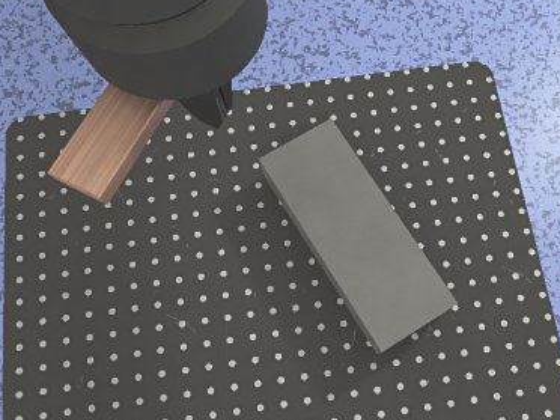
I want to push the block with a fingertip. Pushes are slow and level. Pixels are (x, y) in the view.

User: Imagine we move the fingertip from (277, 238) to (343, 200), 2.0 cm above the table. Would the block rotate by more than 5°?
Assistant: Yes.
